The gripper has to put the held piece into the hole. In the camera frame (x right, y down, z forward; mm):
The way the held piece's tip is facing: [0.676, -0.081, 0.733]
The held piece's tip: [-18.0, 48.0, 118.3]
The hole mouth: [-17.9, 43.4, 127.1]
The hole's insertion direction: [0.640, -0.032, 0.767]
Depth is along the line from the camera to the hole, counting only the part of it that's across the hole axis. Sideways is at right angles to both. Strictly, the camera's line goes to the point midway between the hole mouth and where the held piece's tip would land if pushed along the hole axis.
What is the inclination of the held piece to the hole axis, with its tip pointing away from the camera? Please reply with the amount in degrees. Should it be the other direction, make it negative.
-4
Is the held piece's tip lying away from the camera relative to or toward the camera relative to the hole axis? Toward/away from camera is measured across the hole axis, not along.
Toward
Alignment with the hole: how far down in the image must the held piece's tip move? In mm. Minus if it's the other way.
-6.5
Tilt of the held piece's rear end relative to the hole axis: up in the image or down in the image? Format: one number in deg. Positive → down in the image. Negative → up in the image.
1
